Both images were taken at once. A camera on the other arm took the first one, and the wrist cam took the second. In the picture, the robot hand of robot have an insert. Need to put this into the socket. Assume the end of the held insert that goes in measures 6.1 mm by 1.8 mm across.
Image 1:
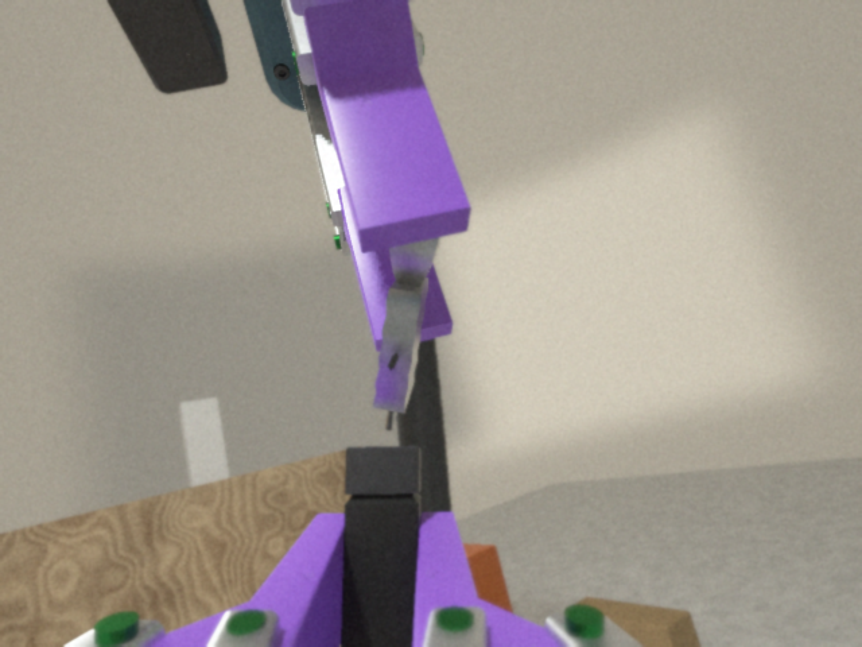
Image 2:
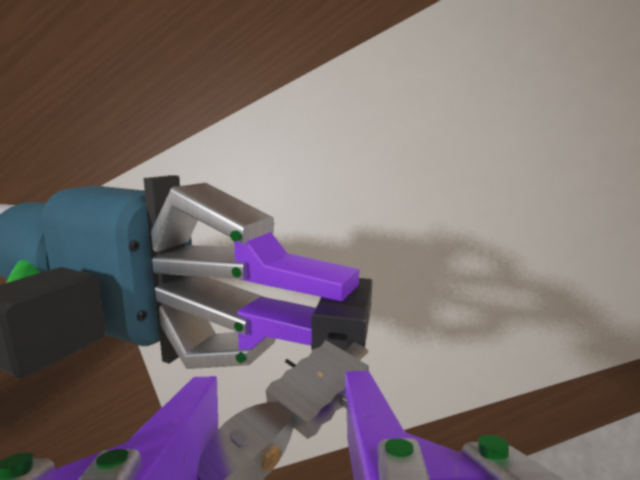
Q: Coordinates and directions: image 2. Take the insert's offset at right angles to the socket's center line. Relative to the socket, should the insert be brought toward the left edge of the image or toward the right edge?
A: It should be brought toward the left edge.
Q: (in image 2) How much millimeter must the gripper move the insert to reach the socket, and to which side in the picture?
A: 8.3 mm to the left
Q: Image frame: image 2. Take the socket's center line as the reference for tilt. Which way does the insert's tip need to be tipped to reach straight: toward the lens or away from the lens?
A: Away from the lens, by 16°.
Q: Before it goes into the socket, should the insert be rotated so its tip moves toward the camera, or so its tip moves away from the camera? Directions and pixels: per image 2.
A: It should be rotated so its tip moves away from the camera.
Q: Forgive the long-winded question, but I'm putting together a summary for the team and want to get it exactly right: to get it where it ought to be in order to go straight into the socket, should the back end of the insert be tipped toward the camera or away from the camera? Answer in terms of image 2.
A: Toward
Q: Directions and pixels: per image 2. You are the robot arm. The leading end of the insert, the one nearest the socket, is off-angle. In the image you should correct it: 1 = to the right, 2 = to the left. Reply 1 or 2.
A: 2
